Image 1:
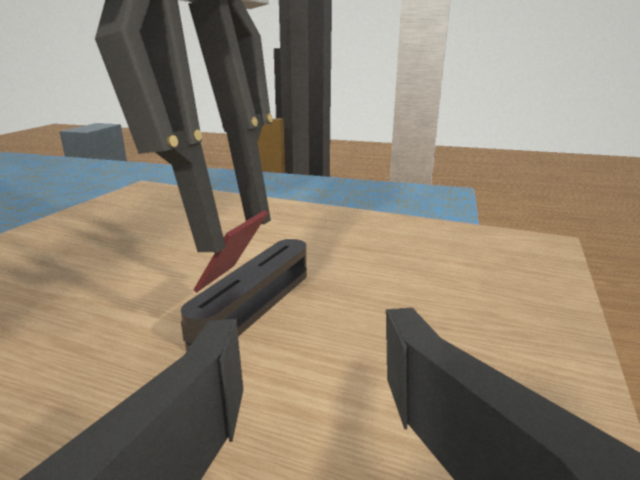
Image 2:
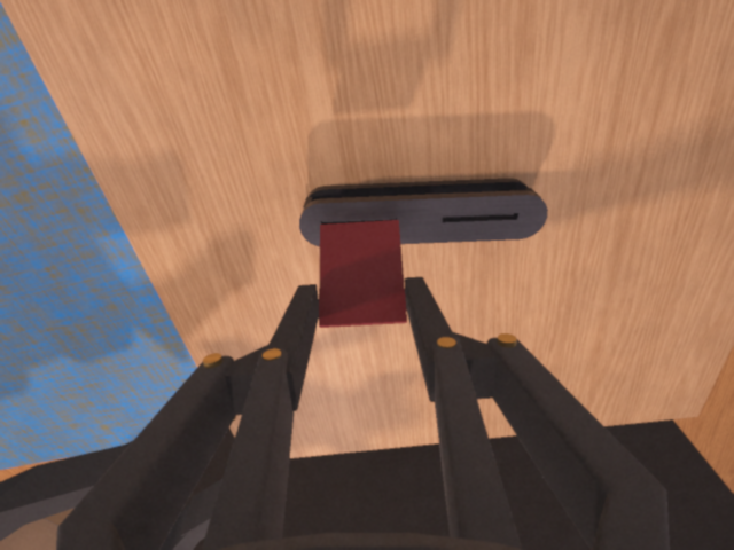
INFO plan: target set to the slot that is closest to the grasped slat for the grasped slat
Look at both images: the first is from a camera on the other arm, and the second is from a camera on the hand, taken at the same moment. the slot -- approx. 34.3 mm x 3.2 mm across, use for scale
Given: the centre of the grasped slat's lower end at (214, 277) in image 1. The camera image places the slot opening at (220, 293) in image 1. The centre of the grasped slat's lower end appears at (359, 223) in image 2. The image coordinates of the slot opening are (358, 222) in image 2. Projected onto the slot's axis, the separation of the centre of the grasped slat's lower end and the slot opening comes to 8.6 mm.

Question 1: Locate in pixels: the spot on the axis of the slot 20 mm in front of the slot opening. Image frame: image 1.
(217, 260)
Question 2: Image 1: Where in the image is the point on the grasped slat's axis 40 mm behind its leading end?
(244, 228)
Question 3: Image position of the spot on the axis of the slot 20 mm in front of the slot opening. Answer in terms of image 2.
(358, 243)
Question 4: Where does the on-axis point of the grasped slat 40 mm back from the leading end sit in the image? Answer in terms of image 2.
(362, 312)
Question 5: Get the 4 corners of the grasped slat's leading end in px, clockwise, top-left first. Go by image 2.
(319, 224), (398, 219), (398, 222), (320, 227)
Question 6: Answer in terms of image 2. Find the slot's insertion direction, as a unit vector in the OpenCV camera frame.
[-0.02, -0.53, 0.85]
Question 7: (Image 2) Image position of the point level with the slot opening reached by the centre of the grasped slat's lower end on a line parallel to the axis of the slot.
(359, 215)
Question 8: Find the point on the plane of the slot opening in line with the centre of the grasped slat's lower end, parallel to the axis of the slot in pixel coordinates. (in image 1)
(216, 291)
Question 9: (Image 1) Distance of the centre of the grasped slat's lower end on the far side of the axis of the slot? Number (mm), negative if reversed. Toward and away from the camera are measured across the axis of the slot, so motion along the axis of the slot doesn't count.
2.6
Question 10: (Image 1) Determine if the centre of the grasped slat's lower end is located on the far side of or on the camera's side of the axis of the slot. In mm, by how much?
Far side, 2.6 mm
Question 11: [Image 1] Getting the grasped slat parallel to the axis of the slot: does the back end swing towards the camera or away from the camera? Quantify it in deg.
Away, 24°
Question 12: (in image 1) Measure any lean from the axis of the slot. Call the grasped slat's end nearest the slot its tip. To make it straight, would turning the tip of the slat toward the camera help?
Yes
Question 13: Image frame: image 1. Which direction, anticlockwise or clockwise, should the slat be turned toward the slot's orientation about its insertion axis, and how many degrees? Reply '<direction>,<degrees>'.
clockwise,2
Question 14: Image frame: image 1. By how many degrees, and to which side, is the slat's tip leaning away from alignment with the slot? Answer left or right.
25 degrees, left
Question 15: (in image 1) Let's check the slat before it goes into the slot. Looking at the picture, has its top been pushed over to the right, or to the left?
Right
